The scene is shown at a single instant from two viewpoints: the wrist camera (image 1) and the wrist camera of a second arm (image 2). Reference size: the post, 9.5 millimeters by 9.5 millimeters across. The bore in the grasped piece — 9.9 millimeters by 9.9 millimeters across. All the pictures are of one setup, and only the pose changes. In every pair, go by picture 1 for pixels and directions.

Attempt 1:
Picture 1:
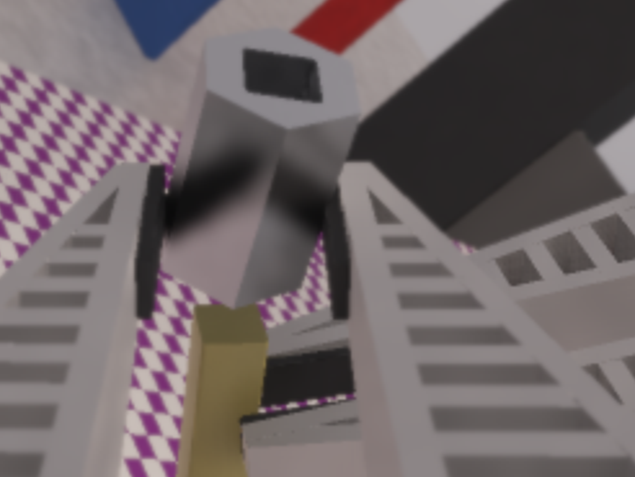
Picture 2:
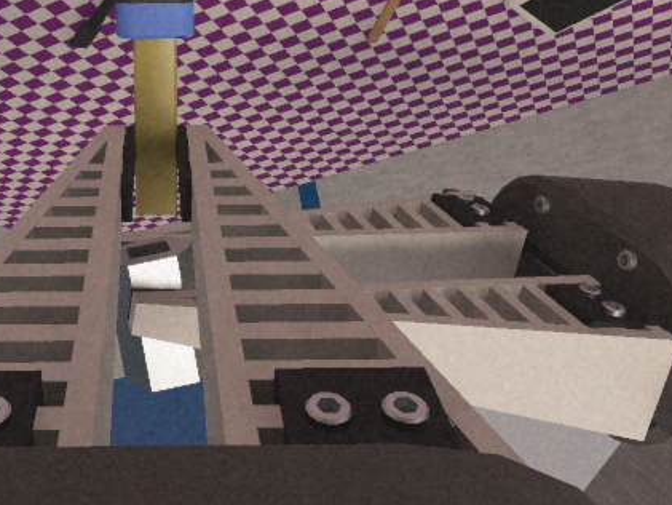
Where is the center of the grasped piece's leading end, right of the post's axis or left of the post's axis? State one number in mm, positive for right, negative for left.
-1
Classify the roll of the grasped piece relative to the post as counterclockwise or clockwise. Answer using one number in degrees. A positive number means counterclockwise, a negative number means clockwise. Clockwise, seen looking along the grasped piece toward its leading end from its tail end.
-6.5
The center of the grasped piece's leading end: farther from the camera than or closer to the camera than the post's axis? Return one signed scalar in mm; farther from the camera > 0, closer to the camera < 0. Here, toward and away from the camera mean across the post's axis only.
+2

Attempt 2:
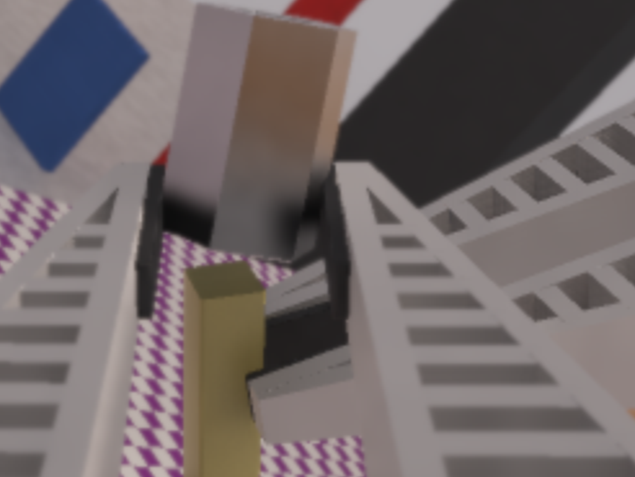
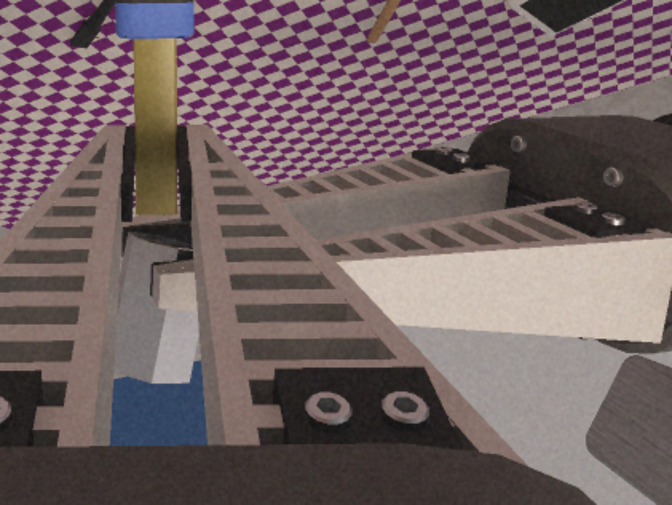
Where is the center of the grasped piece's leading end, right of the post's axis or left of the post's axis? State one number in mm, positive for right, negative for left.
+1
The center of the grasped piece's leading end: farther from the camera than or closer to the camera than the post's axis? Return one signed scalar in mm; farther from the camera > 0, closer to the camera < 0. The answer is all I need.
-3

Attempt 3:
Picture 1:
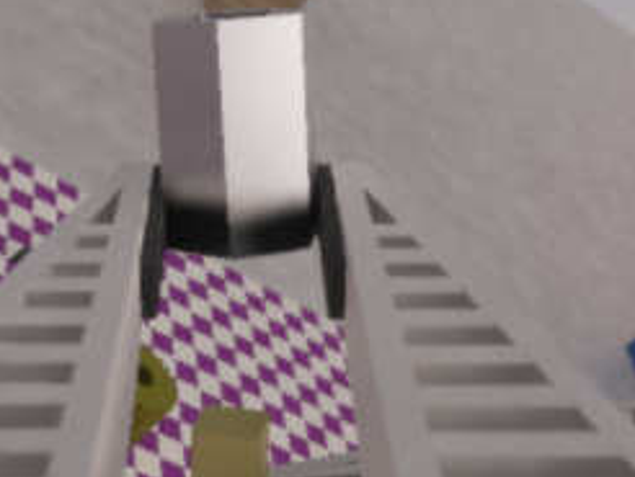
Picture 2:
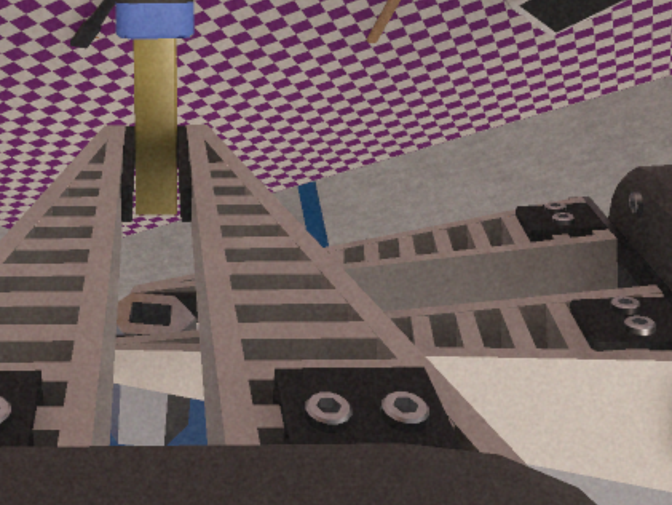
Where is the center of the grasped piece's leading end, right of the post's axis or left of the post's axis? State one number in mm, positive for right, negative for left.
+1
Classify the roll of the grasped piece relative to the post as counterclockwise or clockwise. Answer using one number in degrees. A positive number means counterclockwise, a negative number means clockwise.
+3.9
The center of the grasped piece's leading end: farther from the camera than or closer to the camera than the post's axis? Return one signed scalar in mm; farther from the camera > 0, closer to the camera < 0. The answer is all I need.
+1

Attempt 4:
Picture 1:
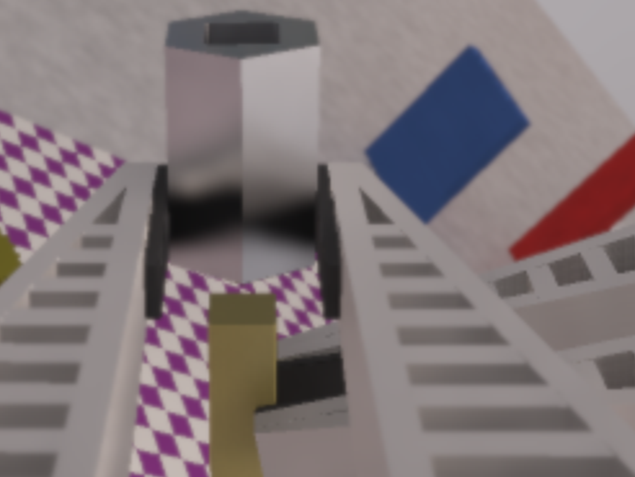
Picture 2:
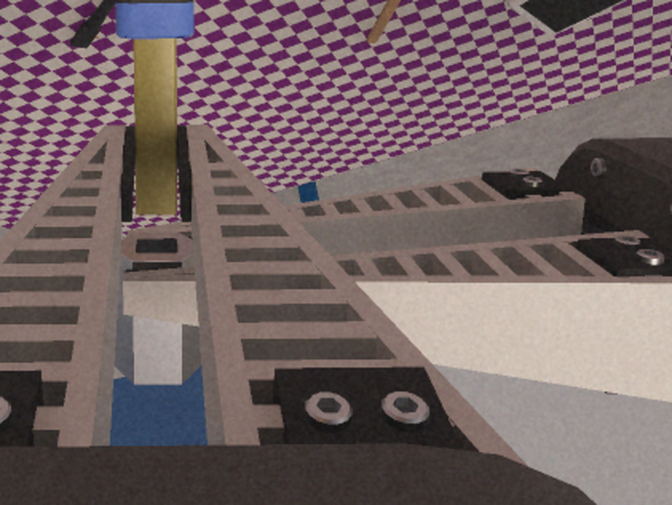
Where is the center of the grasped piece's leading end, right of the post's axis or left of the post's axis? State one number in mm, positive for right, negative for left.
0
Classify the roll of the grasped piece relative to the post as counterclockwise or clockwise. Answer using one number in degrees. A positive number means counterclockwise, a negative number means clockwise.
0.0
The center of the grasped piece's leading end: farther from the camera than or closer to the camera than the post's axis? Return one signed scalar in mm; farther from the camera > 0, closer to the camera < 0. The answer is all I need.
0

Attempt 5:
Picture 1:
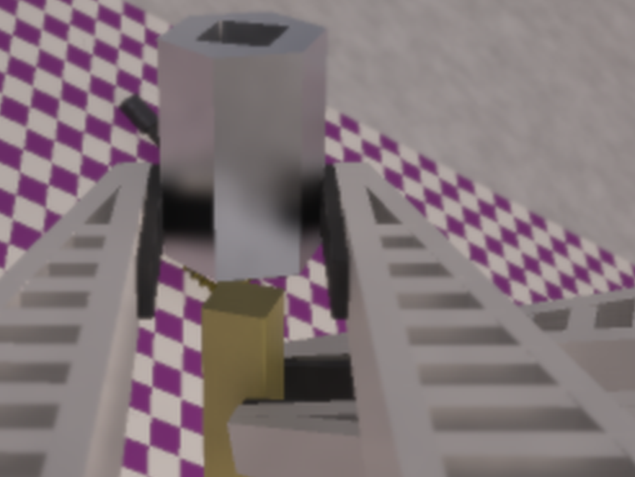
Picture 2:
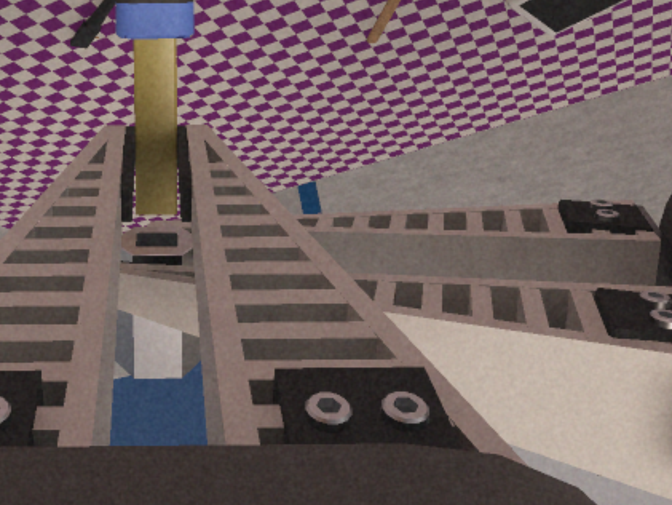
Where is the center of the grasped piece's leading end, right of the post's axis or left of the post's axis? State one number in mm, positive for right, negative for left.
0
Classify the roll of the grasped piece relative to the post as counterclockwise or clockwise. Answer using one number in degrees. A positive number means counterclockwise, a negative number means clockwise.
0.0
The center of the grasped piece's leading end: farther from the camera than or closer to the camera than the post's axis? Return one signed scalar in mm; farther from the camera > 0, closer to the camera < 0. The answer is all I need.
0

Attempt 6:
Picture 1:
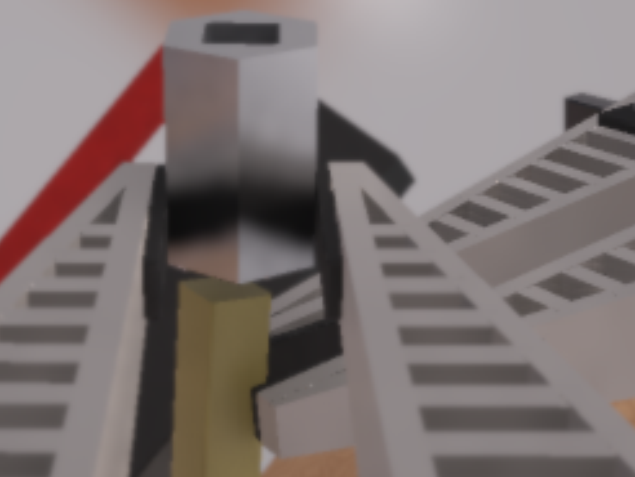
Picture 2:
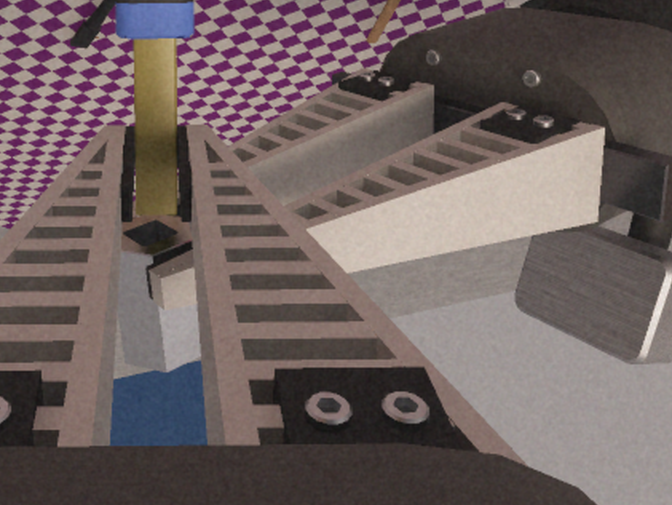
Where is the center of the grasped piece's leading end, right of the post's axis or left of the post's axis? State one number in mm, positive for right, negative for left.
+2
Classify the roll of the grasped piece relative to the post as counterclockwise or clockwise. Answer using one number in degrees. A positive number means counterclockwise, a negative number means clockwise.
-32.4
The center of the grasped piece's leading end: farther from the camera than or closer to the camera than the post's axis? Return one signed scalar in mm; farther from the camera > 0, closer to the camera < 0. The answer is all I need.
+3
